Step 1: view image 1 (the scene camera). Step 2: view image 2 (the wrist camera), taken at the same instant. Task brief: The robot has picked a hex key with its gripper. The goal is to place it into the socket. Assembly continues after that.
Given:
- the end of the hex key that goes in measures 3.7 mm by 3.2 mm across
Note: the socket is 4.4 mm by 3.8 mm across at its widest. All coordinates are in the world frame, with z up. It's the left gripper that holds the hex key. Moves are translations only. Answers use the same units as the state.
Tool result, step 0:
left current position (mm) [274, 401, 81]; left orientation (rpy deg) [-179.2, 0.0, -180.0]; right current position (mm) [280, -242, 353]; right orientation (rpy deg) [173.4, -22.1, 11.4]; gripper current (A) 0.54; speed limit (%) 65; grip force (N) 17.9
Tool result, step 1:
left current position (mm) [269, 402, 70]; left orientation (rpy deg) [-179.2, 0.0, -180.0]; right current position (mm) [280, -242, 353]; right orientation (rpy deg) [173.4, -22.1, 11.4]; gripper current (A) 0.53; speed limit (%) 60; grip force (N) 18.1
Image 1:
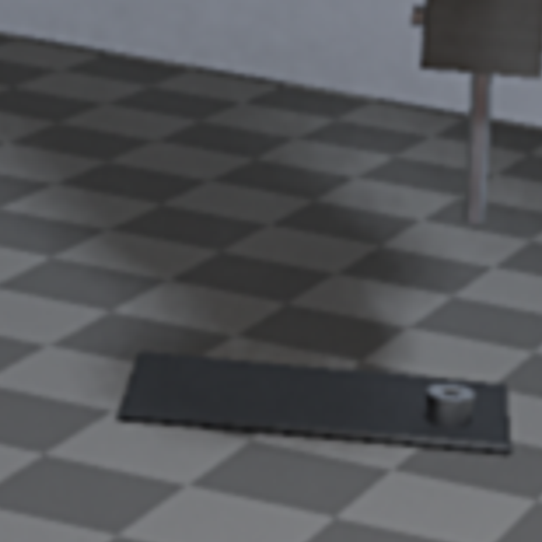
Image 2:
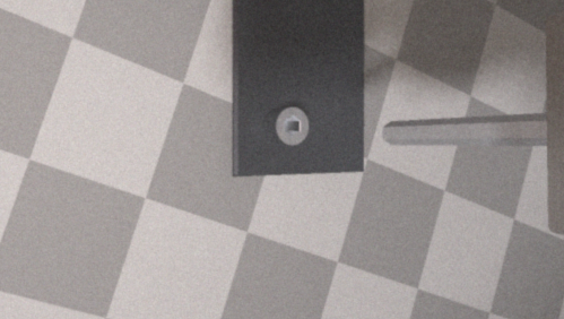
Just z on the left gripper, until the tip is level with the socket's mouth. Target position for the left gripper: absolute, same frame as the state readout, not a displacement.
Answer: [269, 402, 36]

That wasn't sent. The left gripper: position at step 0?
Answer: [274, 401, 81]

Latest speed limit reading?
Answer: 60%
